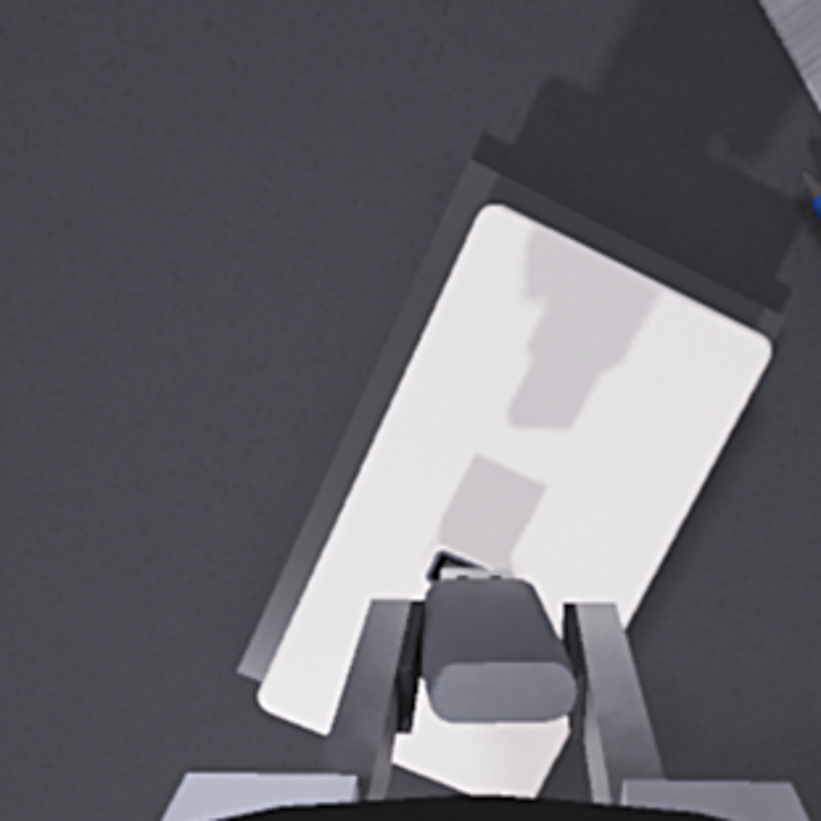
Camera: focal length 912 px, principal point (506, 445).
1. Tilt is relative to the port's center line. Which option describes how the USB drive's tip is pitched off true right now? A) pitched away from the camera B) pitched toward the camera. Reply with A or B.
A
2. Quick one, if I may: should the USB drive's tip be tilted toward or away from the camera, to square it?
Toward
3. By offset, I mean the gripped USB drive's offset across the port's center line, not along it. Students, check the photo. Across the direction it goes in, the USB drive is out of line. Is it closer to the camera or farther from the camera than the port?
Closer
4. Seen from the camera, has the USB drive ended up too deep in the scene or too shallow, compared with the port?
Too shallow
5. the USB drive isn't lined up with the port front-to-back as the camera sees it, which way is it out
forward, toward the camera
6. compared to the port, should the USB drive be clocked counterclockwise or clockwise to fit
clockwise
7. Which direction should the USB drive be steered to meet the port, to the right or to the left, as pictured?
It should be steered to the left.
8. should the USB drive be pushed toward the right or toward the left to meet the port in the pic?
toward the left
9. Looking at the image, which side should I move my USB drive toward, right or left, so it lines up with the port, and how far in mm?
Left, 2 mm
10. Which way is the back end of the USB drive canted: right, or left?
It's canted right.
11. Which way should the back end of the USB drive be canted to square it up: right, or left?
It should be canted left.
